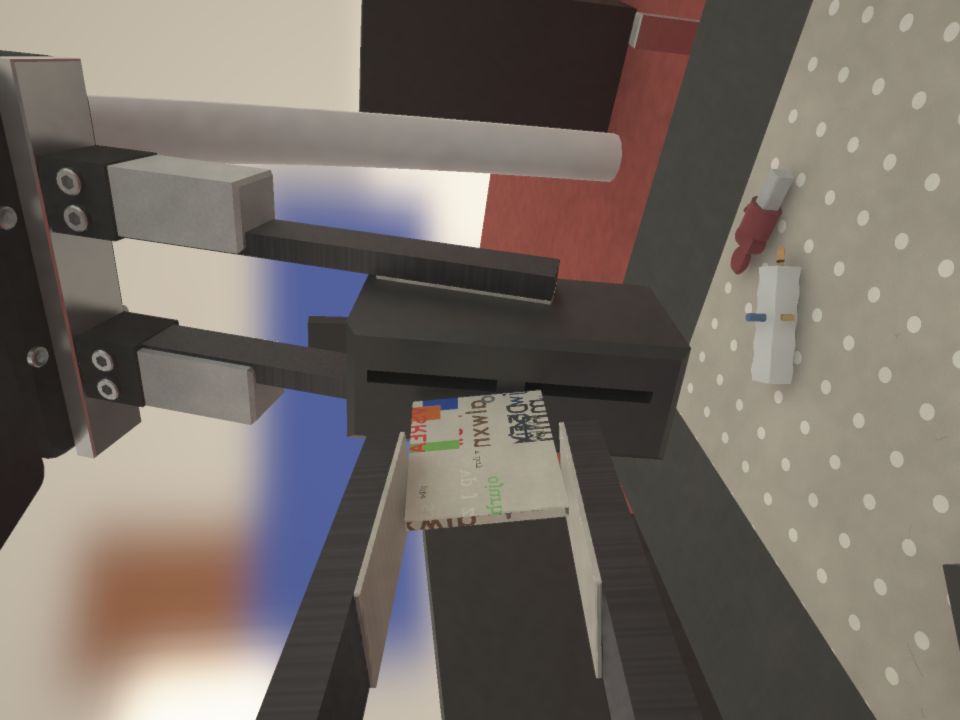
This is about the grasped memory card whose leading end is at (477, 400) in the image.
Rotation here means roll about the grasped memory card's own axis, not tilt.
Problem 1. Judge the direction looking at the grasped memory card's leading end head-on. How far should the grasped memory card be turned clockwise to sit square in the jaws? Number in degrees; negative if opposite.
0
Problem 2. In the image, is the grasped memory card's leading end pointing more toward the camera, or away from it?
Away
